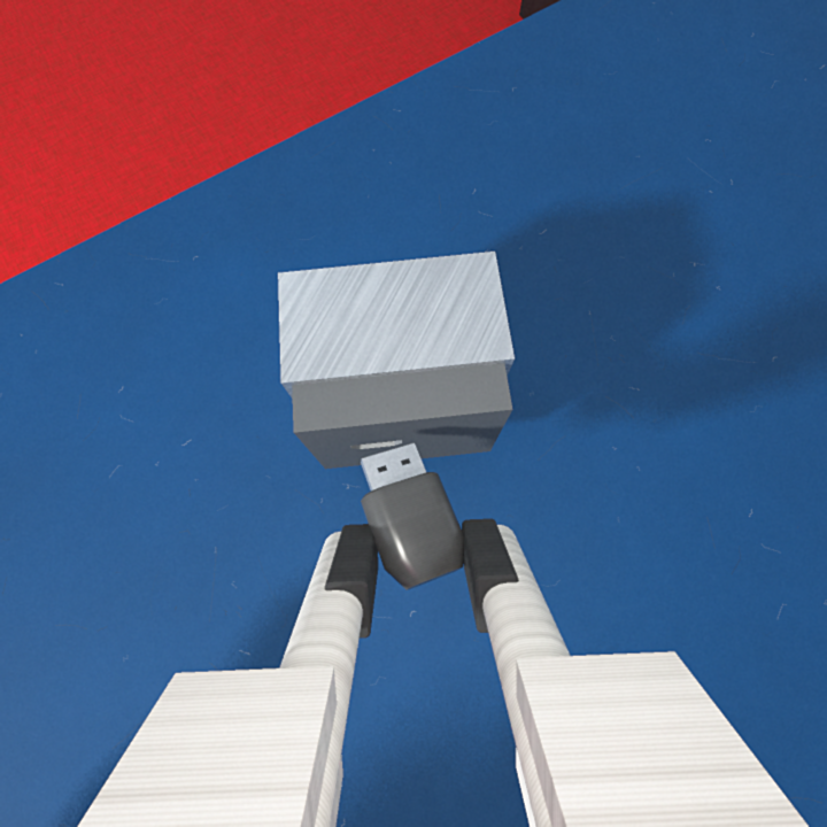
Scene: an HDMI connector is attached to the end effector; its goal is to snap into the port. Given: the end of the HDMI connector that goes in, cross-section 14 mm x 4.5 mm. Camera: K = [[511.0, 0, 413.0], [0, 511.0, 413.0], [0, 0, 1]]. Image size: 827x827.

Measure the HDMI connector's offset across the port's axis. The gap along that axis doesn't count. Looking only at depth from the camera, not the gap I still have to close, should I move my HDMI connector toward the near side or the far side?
Toward the far side.
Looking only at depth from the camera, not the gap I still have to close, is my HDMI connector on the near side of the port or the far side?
It's on the near side.
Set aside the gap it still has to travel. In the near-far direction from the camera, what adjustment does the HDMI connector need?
Move it farther from the camera.
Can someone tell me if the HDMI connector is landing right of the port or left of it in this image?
It's landing right of it.
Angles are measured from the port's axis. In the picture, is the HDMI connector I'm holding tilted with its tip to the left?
Yes
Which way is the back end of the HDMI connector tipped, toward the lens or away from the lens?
Toward the lens
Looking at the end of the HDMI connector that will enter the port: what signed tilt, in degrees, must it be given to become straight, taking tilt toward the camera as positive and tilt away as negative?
4.8°
